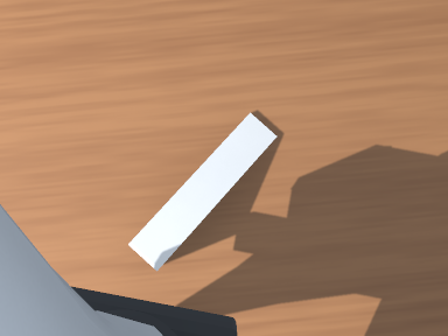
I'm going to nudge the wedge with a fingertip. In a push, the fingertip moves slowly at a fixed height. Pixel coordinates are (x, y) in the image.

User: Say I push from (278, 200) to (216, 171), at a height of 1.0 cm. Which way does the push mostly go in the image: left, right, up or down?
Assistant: left

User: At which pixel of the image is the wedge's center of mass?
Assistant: (190, 206)

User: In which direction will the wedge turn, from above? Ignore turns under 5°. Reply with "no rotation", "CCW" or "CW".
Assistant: CCW
